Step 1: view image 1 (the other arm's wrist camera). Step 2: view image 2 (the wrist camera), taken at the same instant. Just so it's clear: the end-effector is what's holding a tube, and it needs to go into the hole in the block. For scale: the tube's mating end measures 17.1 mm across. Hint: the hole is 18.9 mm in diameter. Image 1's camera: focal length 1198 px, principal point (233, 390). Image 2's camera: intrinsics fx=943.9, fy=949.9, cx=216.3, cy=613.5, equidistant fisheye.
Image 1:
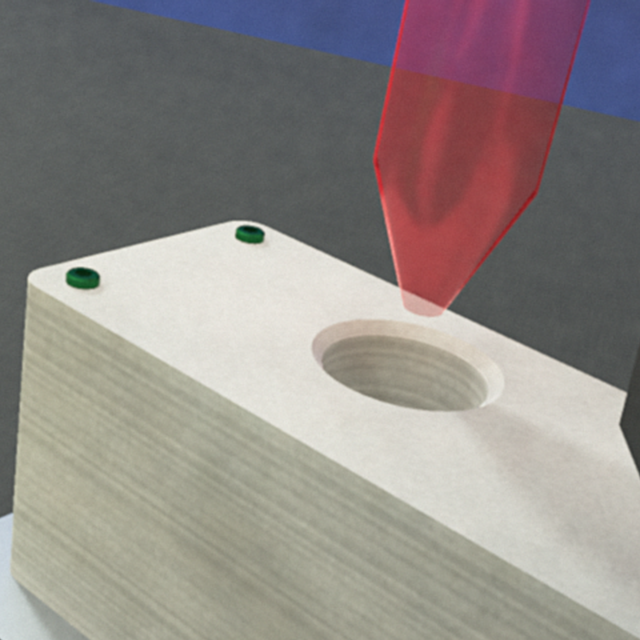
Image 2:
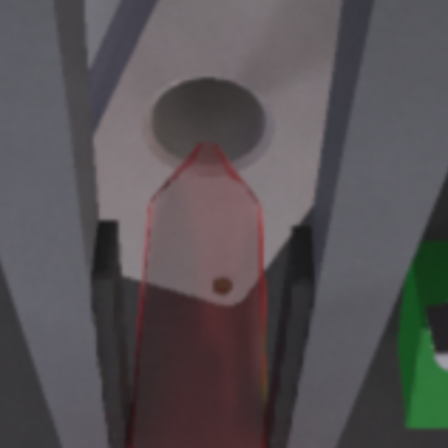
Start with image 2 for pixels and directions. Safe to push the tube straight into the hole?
Yes. It's lined up and straight, so push it straight in.
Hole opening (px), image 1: (407, 362)
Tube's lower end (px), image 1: (422, 308)
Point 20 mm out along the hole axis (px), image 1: (447, 192)
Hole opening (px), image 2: (208, 128)
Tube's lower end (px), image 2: (207, 152)
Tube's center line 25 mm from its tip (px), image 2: (203, 262)
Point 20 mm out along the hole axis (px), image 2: (205, 208)
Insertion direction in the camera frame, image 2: [0.02, -0.92, 0.39]
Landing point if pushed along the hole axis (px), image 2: (208, 126)
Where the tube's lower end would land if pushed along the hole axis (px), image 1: (409, 362)
